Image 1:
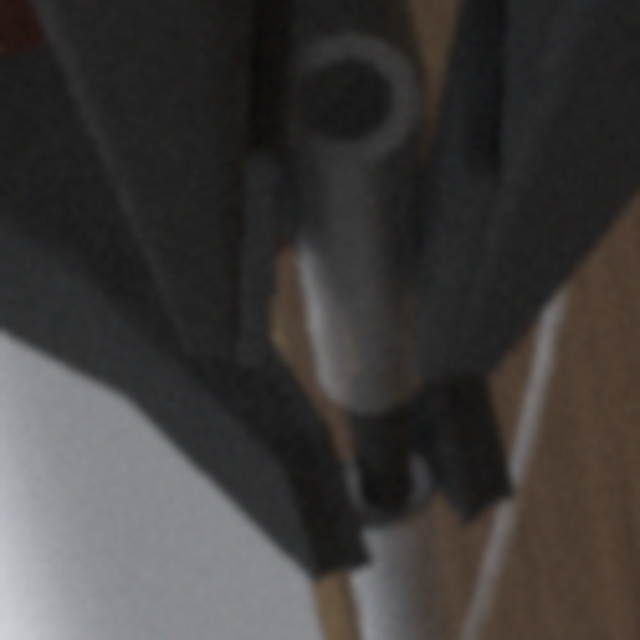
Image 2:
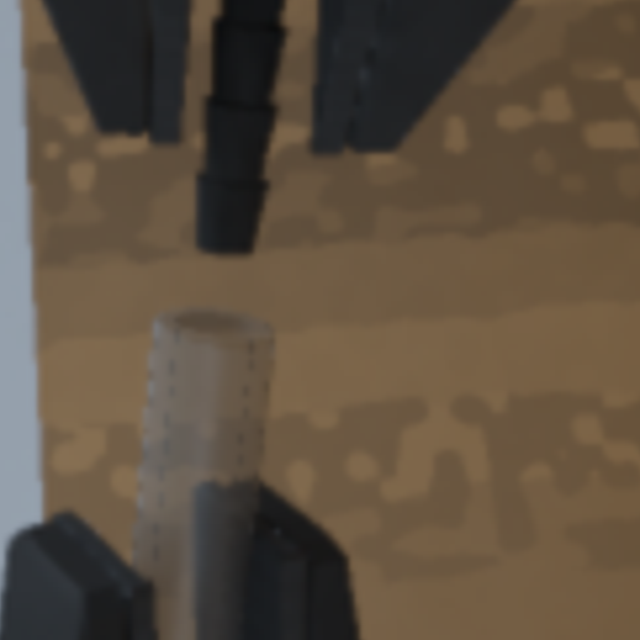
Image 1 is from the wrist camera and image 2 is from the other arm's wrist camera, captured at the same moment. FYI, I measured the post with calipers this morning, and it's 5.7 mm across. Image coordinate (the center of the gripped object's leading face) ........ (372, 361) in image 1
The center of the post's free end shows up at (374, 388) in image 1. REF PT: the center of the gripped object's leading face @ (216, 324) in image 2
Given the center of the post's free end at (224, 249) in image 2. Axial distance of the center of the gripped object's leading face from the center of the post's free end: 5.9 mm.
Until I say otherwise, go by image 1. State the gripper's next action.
It's lined up and straight, so slide it straight on.
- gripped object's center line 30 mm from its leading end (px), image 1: (354, 176)
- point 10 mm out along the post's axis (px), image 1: (368, 338)
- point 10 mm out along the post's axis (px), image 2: (209, 375)
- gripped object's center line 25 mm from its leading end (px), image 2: (184, 616)
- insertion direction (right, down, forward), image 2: [0.10, -0.90, -0.42]
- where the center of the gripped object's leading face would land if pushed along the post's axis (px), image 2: (224, 249)
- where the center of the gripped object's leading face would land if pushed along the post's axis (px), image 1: (375, 390)
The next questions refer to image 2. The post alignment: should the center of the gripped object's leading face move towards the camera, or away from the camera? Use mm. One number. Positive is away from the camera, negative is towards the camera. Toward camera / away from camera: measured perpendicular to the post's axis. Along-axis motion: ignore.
0
